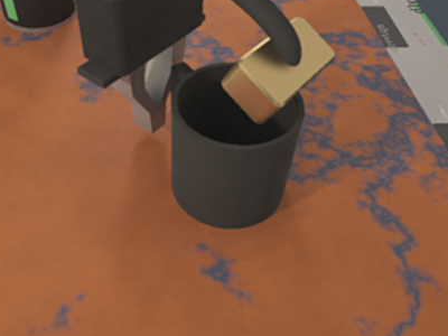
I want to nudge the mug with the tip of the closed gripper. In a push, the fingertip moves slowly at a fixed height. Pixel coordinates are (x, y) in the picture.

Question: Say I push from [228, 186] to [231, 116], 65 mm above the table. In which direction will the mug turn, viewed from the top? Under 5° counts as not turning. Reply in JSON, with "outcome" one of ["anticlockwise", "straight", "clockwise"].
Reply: {"outcome": "straight"}
